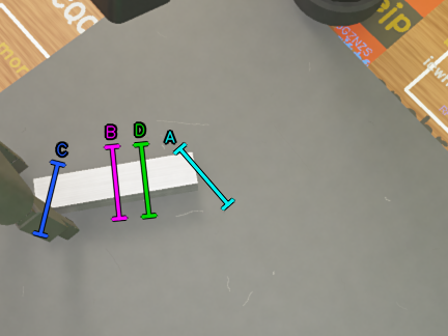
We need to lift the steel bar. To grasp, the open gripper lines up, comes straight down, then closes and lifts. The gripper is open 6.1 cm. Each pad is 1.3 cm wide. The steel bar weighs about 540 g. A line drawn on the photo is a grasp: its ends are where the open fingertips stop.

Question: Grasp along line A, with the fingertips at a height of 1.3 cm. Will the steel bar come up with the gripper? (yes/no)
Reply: no
